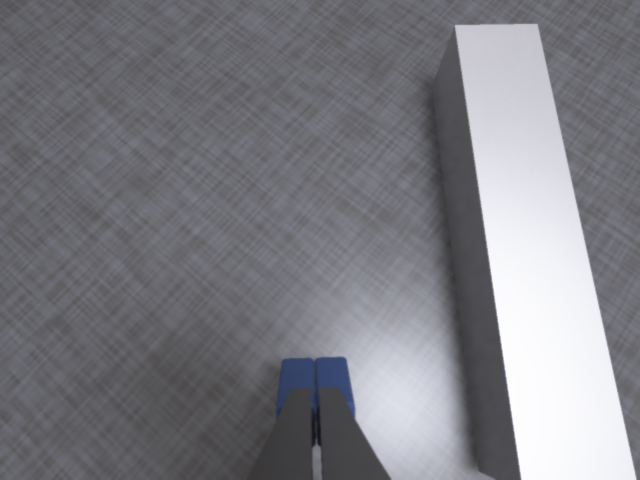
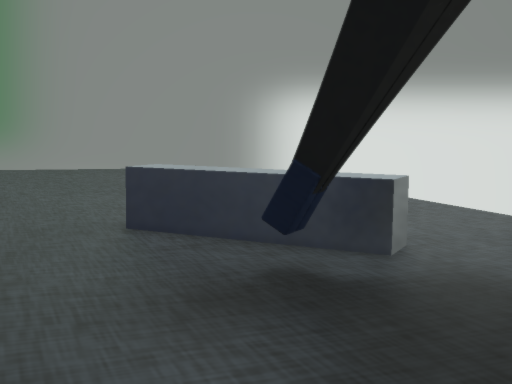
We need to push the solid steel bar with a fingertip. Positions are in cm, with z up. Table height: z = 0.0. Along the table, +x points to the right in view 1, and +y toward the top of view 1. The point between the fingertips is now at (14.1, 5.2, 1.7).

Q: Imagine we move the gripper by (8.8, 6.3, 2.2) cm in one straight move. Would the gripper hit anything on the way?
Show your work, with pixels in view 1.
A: Path of the gripper's tip: (314, 375) to (631, 139)
Height above the table: 1.7 cm to 4.0 cm
After 4.9 cm, a finger hits the solid steel bar at (496, 292).
Answer: Yes
